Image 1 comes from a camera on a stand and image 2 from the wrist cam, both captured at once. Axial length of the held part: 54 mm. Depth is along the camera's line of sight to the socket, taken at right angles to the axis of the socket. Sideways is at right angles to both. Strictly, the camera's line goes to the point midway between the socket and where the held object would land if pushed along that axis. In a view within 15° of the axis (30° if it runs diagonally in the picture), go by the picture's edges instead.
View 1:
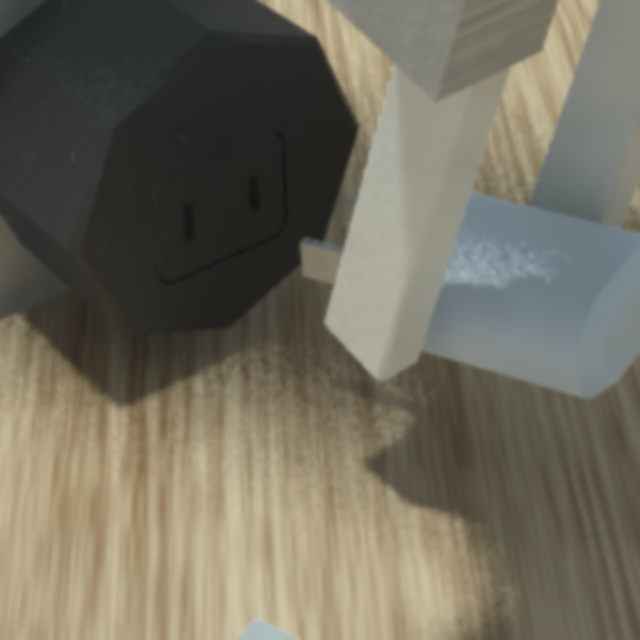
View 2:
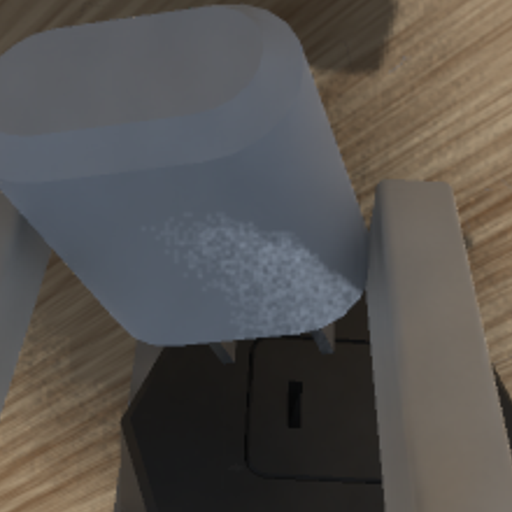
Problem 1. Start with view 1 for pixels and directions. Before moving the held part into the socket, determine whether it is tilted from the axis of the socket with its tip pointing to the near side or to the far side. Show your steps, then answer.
If it were straight, the held part would be seen about 49° from end-on
It's seen about 61° from end-on
Its back end leans 61 - 49 = 12° to the far side, so its tip points to the near side
Answer: near side
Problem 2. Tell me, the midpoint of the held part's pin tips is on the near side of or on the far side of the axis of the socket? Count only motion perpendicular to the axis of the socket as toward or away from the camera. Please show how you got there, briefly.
View 1: tip at (323, 236), socket at (221, 207)
View 2: tip at (279, 336), socket at (341, 406)
Let g be the gap along the axis, d the offset away from view 1's camera, and s the offset downward in view 1
s ≈ -6.0 mm
In view 1 it looks 15.6 mm out along the axis: 0.72 g + 0.7 d + 0.01 s = 15.6
In view 2 it looks -10.4 mm across the axis (right is positive): -0.87 d + 0.5 s = -10.4
Solving: g = 13.5 mm, d = 8.5 mm
Answer: far side
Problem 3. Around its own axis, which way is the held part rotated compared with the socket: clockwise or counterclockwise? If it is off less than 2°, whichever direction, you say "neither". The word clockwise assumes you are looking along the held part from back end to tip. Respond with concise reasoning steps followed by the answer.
Across its tip, its midline runs from (322, 219) to (325, 253)
Matched to the socket, that would run from (322, 219) to (325, 253)
So it's rolled about 0°
Answer: neither
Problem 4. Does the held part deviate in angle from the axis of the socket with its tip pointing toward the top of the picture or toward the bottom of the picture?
down
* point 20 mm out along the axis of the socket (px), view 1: (296, 264)
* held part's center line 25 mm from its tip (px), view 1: (462, 273)
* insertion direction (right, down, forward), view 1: [-0.61, -0.37, 0.70]
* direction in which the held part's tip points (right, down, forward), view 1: [-0.85, -0.18, 0.49]
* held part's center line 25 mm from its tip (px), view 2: (221, 239)
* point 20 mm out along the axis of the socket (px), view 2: (368, 336)
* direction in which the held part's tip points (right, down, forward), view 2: [0.19, 0.58, 0.79]
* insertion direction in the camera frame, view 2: [-0.17, 0.64, 0.75]
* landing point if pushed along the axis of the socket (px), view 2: (267, 383)
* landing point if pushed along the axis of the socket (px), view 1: (273, 199)
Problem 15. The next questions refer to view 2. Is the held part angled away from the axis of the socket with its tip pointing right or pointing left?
right
